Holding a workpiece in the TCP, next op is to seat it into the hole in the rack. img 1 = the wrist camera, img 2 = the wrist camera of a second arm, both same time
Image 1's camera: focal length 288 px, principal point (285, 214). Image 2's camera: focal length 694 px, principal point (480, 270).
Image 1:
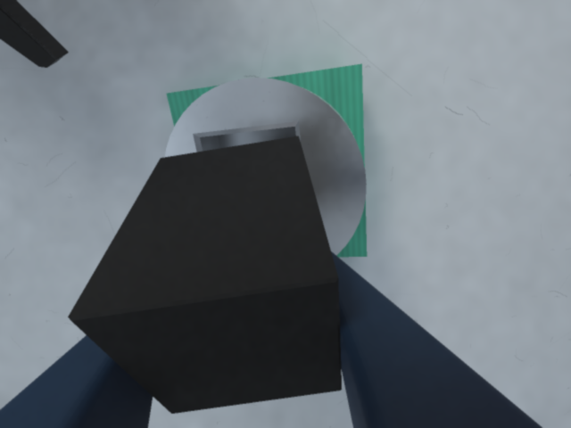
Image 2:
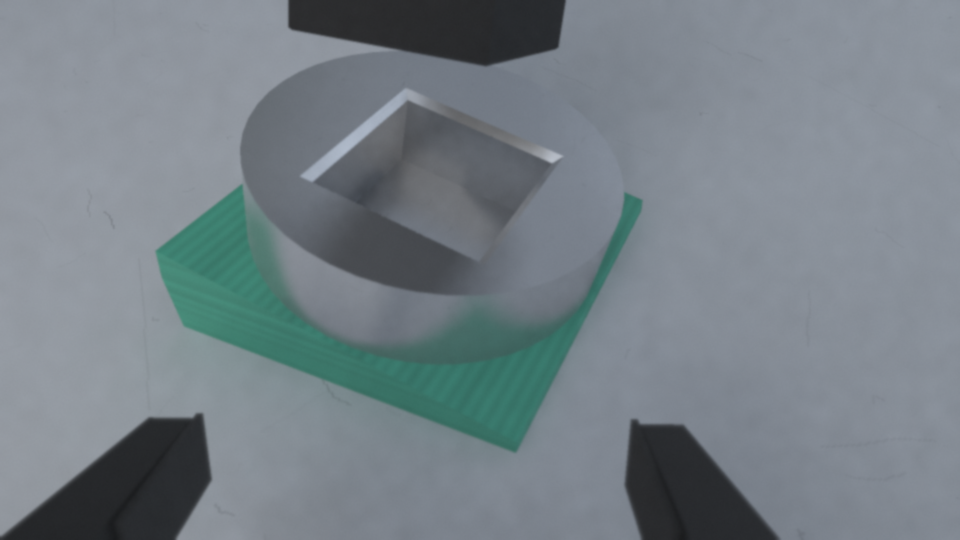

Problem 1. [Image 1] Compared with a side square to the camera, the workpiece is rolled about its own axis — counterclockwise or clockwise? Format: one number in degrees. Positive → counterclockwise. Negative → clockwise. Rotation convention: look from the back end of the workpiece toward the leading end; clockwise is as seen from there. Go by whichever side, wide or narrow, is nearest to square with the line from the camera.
15.5
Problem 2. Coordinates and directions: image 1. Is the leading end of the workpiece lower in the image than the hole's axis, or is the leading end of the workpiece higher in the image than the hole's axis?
Higher
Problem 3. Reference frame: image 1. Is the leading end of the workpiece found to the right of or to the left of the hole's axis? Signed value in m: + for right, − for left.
0.0055
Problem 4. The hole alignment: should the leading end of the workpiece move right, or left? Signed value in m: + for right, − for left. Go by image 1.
-0.0055
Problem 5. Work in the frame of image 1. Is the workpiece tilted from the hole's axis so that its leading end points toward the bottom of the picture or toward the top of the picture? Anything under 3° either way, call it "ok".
Up
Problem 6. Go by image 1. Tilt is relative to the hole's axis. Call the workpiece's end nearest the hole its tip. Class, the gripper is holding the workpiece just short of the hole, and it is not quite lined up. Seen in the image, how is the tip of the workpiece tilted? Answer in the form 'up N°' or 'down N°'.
up 16.6°
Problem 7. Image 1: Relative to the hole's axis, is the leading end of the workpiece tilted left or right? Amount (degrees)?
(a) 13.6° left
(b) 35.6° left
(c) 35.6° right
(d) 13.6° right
a
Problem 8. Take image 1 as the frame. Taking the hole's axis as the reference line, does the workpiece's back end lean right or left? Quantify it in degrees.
Right, 13.6°
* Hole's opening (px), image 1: (252, 181)
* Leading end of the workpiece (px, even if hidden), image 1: (244, 202)
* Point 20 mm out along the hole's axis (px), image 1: (236, 196)
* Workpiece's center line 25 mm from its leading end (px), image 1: (241, 260)
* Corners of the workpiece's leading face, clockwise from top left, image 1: (163, 158), (297, 136), (308, 236), (204, 252)
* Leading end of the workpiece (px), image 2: (433, 40)
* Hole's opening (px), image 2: (440, 165)
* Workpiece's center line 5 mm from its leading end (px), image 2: (436, 13)
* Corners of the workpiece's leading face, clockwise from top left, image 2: (291, 30), (396, 22), (555, 49), (485, 66)
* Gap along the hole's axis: 0.0281 m
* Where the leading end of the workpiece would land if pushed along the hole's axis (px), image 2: (418, 156)
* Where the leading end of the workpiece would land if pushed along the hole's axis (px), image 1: (265, 180)
